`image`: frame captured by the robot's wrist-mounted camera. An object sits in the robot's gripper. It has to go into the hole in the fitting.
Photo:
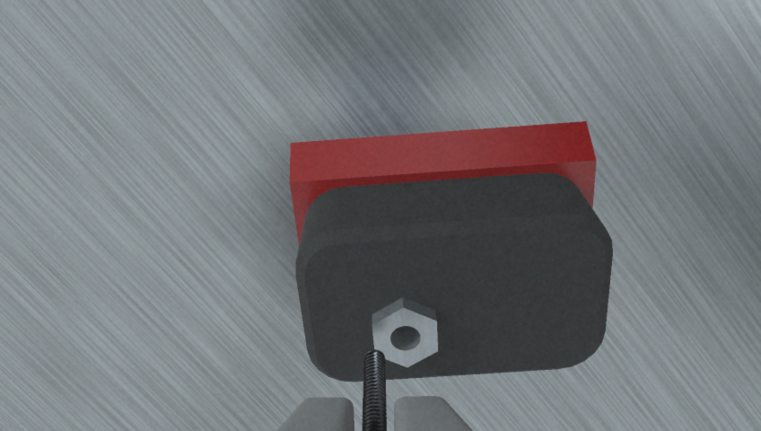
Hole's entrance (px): (405, 338)
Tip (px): (374, 357)
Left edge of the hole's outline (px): (390, 338)
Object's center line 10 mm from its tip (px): (374, 409)
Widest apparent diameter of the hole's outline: 30 px
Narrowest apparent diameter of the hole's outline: 24 px
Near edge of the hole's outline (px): (405, 325)
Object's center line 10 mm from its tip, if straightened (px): (374, 409)
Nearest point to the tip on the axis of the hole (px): (406, 355)
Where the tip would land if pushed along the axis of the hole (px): (374, 339)

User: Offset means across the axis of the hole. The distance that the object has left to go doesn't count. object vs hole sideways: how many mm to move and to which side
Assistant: 4 mm, right

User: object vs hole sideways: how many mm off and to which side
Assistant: 4 mm, left
